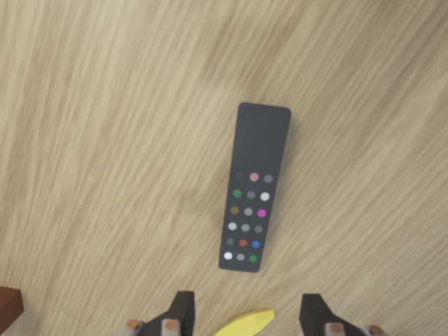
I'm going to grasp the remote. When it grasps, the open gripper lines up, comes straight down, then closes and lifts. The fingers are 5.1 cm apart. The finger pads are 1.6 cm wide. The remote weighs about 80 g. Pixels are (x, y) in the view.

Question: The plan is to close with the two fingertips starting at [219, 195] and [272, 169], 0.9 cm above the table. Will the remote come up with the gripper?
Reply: No.
